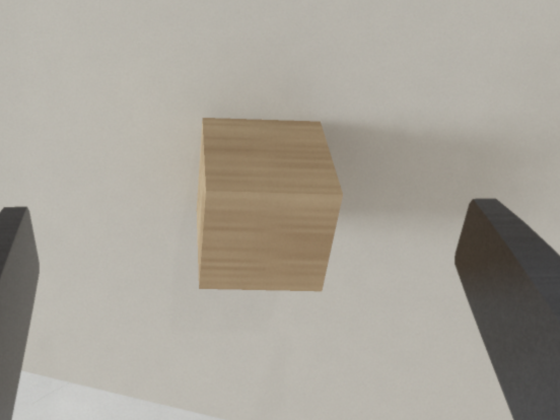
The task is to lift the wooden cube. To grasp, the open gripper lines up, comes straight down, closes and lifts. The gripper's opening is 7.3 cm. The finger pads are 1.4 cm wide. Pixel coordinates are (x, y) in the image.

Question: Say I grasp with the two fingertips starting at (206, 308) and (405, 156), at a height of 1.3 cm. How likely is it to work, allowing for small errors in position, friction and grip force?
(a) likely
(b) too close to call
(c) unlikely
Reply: c
